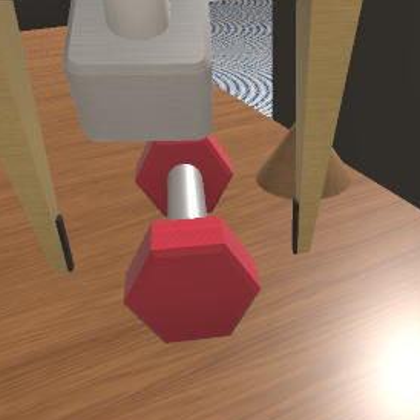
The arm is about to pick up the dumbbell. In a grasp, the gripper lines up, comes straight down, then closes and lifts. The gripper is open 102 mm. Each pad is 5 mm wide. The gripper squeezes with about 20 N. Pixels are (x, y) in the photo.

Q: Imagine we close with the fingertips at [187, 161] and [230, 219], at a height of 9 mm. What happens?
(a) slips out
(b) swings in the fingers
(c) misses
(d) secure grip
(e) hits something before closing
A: b
